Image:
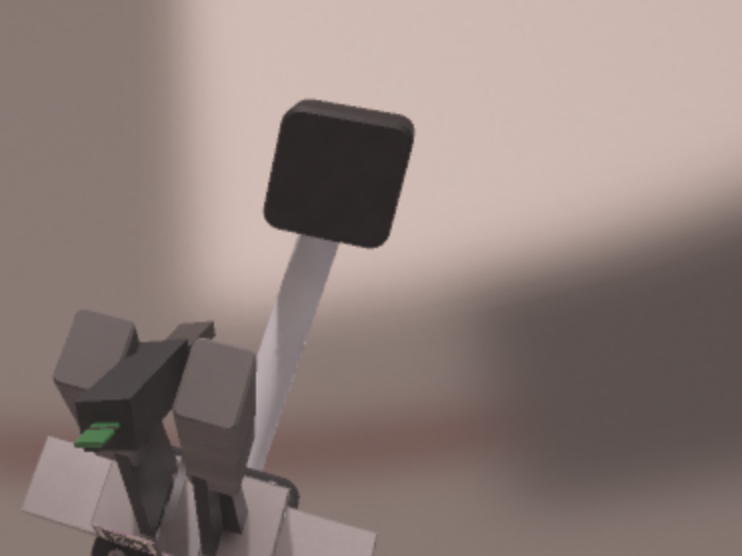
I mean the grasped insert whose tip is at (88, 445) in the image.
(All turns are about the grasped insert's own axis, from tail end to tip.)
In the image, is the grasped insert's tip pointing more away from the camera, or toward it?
Toward

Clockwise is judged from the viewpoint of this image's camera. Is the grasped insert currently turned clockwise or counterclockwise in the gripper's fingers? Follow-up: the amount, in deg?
Counterclockwise, 20°
